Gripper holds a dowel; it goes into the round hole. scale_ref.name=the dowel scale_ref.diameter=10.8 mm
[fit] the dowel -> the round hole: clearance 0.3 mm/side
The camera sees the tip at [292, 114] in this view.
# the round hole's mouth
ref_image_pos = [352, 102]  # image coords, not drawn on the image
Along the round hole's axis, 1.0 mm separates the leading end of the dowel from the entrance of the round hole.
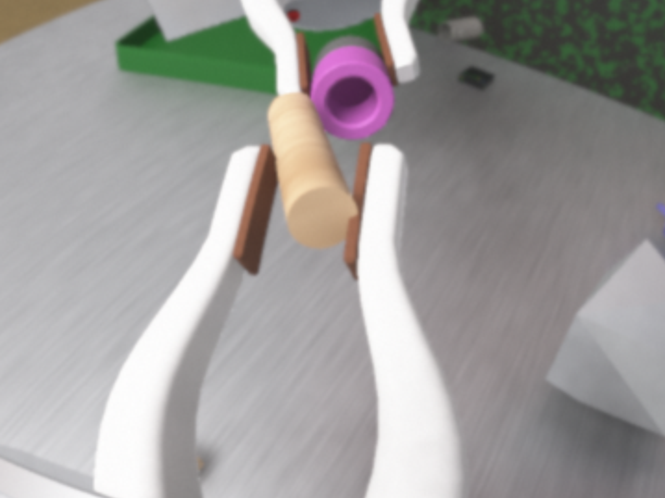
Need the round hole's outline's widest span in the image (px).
51 px
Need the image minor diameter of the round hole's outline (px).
47 px
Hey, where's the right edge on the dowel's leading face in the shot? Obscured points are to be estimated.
[316, 113]
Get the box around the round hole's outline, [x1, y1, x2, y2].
[327, 78, 377, 125]
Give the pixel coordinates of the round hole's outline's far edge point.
[351, 125]
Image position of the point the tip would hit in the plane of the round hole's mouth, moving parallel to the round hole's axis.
[293, 113]
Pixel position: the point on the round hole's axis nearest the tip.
[352, 103]
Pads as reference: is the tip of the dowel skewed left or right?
Left
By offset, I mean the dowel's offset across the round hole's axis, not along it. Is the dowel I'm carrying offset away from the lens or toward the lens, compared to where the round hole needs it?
It's offset away from the lens.
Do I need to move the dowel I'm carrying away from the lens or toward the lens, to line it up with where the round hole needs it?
I need to move it toward the lens.
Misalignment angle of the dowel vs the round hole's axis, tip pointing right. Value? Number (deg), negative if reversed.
-9.3
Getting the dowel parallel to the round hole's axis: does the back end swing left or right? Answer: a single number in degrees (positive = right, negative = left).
-9.3
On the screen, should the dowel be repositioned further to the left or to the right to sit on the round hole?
It should be repositioned further to the right.
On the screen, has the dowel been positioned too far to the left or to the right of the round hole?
It has been positioned too far to the left.
